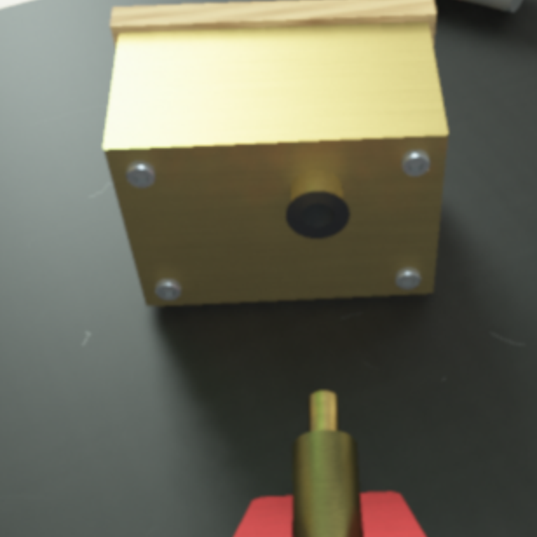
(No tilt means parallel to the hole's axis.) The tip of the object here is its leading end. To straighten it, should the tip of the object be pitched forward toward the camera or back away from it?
The tip should be pitched back away from the camera.
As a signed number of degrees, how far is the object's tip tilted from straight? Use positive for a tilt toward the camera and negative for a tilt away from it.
+2°
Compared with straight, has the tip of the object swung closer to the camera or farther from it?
closer
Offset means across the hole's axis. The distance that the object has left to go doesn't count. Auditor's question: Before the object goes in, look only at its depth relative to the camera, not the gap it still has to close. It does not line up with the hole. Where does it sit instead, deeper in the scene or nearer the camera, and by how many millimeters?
Deeper in the scene, 21.7 mm
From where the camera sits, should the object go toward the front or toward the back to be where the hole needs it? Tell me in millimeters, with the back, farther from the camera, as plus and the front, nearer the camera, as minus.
-21.7 mm
